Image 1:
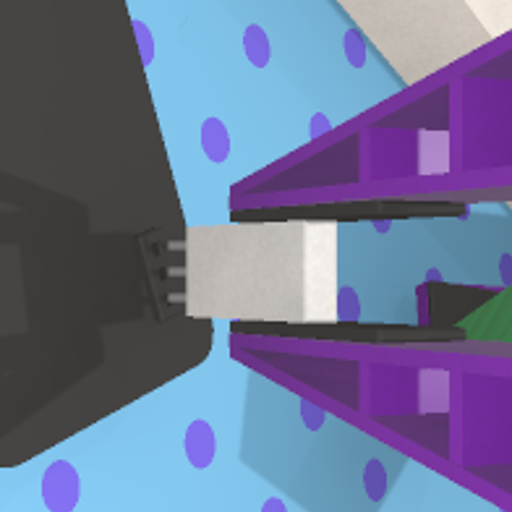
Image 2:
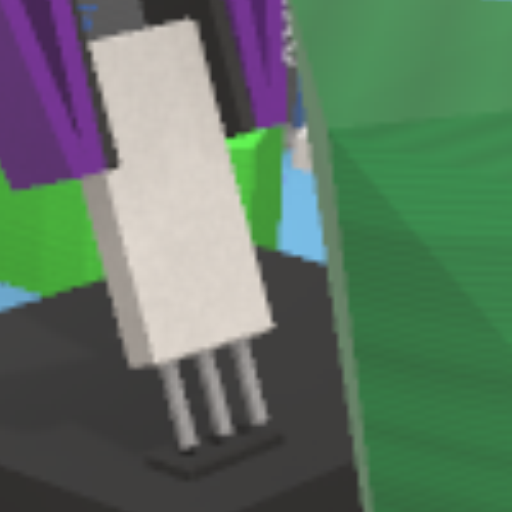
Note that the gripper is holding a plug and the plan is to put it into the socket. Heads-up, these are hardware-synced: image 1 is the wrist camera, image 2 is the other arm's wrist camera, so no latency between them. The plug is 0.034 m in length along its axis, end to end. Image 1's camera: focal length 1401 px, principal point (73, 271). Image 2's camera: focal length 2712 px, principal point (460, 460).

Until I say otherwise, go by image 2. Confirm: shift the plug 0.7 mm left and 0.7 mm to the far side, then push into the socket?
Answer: No. Tilt the plug's tail end 16 degrees right and 14 degrees to the near side, pivoting on its tip. Turn it 17 degrees counterclockwise, as seen from its tail end. Then make that move, and guide it straight in.
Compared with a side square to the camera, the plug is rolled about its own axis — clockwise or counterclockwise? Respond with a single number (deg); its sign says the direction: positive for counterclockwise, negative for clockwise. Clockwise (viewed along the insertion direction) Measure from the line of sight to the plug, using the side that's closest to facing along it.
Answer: +29
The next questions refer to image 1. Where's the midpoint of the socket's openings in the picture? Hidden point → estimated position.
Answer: (163, 274)
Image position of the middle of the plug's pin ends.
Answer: (172, 271)
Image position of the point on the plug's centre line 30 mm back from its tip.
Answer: (303, 271)
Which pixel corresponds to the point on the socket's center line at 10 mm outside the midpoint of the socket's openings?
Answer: (222, 265)
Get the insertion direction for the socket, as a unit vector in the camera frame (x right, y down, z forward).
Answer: [-0.72, 0.11, 0.69]
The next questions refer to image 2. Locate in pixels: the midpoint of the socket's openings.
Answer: (215, 439)
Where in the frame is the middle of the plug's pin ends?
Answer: (224, 433)
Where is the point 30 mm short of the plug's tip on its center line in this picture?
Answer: (132, 78)
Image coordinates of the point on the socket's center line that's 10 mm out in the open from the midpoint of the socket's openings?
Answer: (219, 325)
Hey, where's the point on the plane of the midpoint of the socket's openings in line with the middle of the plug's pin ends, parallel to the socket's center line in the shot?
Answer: (224, 442)
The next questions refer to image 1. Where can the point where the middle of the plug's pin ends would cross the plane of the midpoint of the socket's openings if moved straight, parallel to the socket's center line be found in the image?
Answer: (167, 272)
